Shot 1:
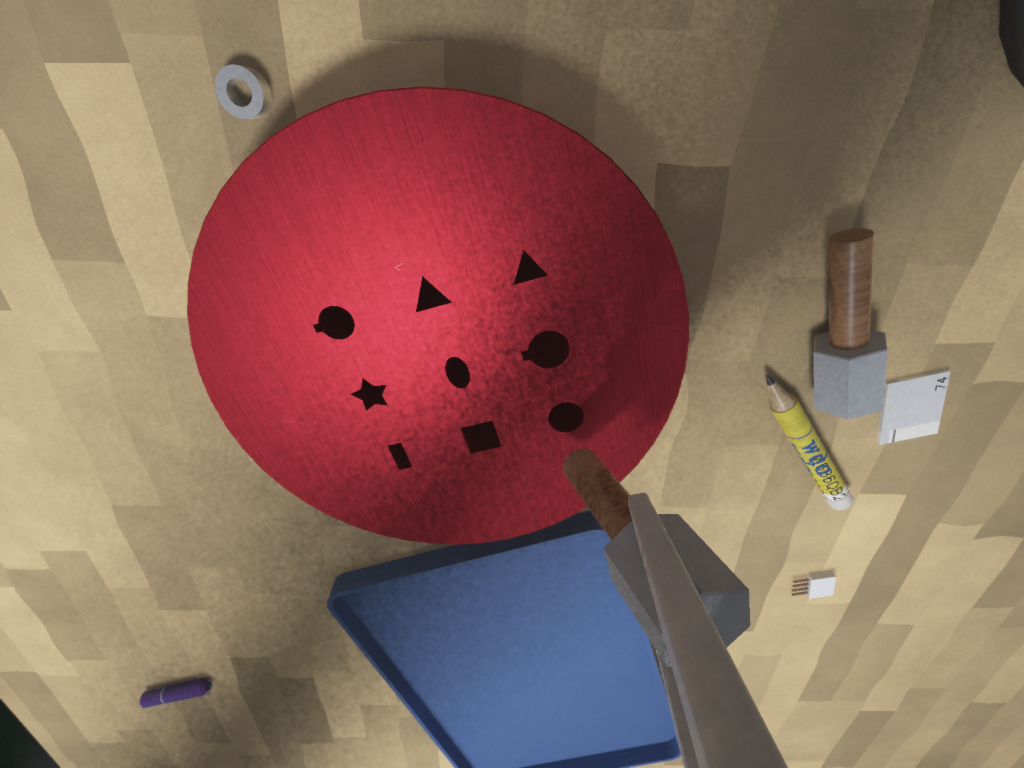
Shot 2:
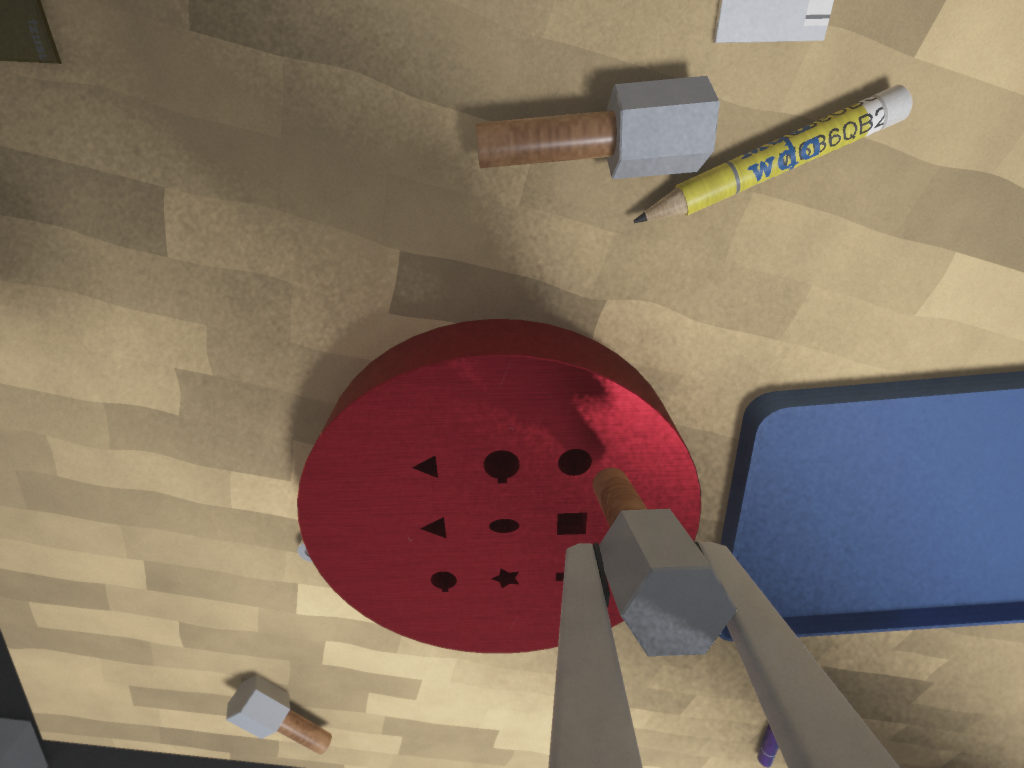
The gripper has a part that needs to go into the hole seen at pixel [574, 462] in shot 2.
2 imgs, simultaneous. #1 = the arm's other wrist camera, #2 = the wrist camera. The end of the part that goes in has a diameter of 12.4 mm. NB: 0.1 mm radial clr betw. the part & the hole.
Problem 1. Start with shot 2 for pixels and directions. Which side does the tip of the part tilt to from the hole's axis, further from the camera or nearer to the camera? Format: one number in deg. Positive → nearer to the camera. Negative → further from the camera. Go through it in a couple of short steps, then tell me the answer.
Tip at [610, 484]
50 mm back along its center line: [654, 566]
If it were straight, that would be at [648, 610]
The difference has a component of 35.3 px nearer to the camera
At about 2.56 px/mm, that's 35.3 / 2.56 = 13.8 mm
Its rear end leans asin(13.8 / 50) = 16° that way, so its tip points further from the camera
So: -16
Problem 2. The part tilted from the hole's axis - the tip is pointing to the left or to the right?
left
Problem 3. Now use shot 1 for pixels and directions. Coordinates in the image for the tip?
[579, 464]
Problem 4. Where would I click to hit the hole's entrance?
[566, 417]
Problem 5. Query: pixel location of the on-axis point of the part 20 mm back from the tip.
[607, 499]
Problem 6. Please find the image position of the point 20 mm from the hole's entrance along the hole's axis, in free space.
[573, 451]
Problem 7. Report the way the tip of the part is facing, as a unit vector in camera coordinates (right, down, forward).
[-0.29, -0.42, 0.86]
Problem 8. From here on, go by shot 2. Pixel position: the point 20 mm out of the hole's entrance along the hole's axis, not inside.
[582, 499]
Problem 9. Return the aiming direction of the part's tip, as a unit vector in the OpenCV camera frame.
[-0.01, -0.23, 0.97]
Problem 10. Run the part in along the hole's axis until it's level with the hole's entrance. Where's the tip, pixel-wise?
[603, 459]
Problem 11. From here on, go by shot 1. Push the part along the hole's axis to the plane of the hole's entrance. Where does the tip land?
[574, 440]
